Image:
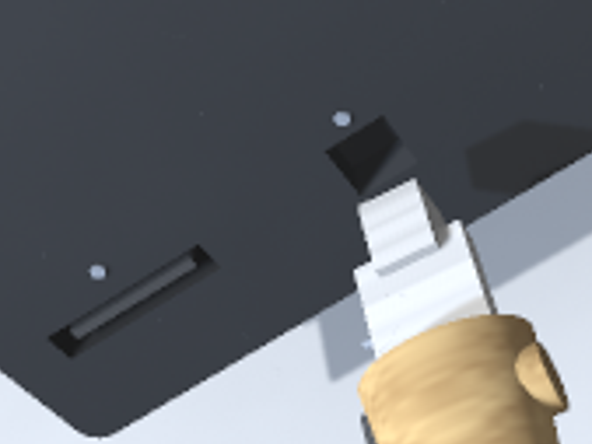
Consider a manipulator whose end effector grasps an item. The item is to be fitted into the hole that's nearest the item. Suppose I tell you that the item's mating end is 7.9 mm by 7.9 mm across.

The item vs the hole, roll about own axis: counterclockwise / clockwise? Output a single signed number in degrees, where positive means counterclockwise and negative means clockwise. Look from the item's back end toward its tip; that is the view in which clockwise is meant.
-3
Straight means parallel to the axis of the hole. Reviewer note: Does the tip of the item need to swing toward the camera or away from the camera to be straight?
The tip needs to swing 14° away from the camera.
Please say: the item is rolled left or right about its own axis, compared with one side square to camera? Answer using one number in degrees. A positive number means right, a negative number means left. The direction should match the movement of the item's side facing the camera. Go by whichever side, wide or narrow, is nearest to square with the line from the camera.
-14
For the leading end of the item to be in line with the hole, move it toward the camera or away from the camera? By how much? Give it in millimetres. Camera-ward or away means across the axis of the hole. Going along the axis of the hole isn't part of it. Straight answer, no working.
0.6 mm toward
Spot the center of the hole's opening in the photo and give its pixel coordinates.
(371, 156)
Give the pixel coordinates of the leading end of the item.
(399, 208)
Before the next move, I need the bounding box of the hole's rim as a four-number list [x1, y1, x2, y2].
[324, 114, 417, 196]
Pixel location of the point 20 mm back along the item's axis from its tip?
(438, 338)
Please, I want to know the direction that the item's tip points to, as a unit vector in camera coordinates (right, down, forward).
[-0.23, -0.77, 0.60]
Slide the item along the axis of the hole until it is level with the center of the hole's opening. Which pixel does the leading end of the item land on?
(383, 157)
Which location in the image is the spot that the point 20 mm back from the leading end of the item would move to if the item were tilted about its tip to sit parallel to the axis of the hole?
(431, 310)
